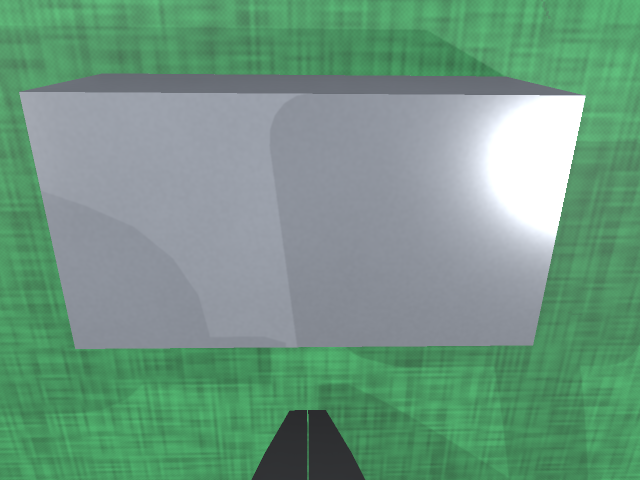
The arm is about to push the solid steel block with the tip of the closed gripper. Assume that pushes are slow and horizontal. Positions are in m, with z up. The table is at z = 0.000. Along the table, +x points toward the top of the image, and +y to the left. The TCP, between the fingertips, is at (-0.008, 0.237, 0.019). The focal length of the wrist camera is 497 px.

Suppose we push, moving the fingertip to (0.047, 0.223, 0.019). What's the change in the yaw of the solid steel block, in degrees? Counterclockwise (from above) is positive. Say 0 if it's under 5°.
32

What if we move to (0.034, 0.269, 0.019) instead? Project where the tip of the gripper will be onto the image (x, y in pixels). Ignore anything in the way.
(102, 234)

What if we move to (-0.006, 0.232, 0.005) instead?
(329, 376)

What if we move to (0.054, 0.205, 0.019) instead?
(519, 105)

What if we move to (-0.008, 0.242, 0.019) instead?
(279, 433)
